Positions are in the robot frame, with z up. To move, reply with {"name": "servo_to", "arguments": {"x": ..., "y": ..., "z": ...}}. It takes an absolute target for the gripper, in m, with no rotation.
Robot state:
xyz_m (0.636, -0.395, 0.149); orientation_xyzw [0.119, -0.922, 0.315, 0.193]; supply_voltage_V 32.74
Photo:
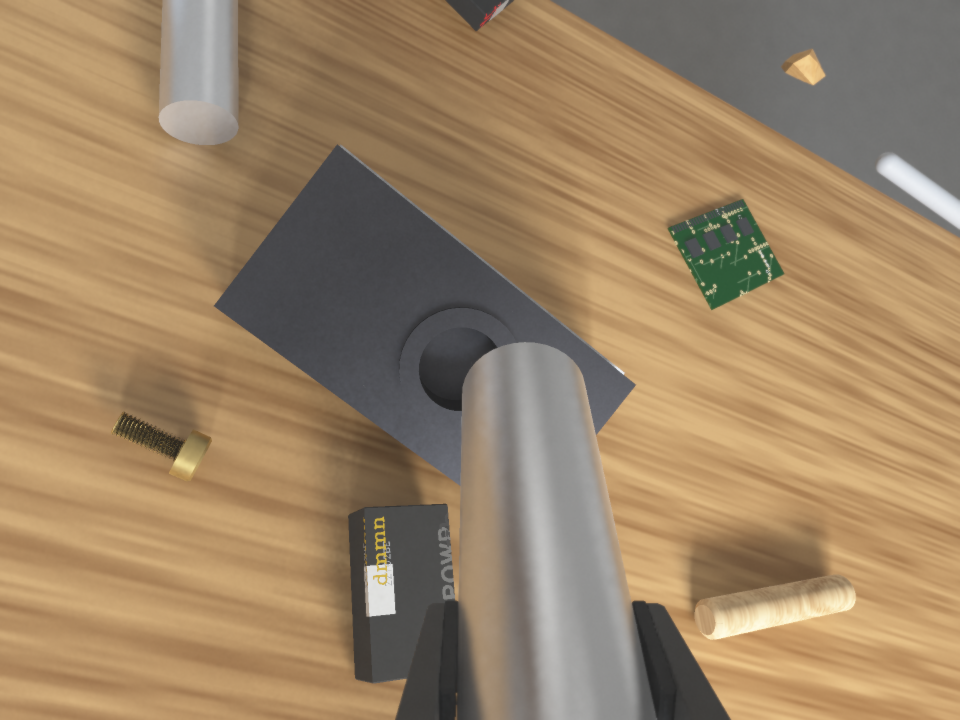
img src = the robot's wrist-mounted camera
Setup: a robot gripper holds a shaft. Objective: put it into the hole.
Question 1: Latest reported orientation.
[0.119, -0.922, 0.315, 0.193]

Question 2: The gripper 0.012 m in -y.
{"name": "servo_to", "arguments": {"x": 0.636, "y": -0.407, "z": 0.149}}
